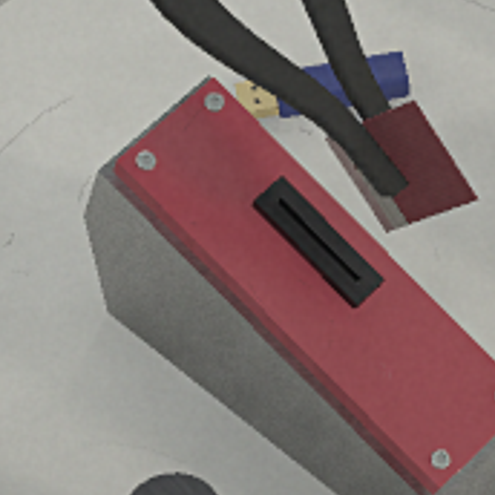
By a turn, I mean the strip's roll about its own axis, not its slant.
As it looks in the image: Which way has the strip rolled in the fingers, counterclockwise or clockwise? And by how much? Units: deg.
Clockwise, 1 degree
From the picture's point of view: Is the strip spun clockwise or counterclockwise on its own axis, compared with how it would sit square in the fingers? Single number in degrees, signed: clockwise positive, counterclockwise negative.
1
